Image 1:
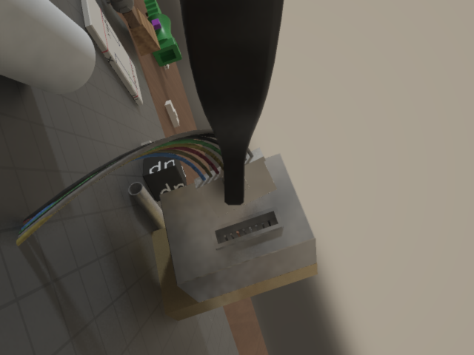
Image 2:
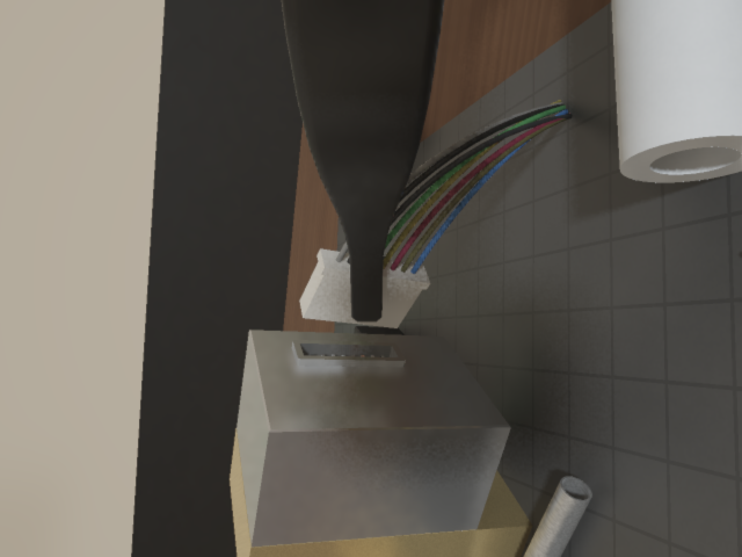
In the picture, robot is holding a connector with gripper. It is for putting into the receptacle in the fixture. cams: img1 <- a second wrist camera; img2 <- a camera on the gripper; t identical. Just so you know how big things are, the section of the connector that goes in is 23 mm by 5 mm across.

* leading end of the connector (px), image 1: (246, 199)
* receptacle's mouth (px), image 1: (246, 227)
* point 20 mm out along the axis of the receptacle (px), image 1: (236, 204)
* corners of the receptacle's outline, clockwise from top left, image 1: (214, 230), (273, 210), (278, 223), (218, 244)
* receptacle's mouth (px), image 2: (349, 350)
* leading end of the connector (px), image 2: (349, 315)
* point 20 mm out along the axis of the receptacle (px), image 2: (364, 275)
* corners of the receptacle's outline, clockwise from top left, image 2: (299, 343), (391, 345), (398, 357), (303, 355)
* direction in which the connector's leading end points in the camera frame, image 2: [-0.39, 0.69, 0.61]
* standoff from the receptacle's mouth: 11.9 mm
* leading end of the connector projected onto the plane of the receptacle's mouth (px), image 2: (340, 361)
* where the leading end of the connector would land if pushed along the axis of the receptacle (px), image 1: (251, 213)

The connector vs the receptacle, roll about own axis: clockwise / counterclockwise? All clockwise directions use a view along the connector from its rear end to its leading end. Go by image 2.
counterclockwise

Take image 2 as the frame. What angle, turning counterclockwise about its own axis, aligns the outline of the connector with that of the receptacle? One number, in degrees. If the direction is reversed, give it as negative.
-3

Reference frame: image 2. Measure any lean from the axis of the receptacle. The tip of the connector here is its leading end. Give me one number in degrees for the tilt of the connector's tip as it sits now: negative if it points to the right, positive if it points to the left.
+14°

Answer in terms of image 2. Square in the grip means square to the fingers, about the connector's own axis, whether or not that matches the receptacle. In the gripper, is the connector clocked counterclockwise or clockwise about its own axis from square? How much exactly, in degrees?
counterclockwise, 13 deg

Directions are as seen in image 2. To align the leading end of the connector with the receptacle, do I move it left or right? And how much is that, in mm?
right, 1.7 mm

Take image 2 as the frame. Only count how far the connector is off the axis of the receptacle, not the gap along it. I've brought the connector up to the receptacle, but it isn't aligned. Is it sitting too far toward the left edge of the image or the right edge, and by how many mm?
The left edge, 1.7 mm

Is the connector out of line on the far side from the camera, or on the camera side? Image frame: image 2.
On the camera side, 5.8 mm.

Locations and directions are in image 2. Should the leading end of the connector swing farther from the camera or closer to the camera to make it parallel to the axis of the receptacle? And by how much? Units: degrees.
closer, 17 deg

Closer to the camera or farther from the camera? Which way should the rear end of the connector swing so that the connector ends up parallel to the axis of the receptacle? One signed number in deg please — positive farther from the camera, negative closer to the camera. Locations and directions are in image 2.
17

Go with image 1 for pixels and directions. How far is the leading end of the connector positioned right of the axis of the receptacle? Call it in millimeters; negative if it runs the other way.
3.8

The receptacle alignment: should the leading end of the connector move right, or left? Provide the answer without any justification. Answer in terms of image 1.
left
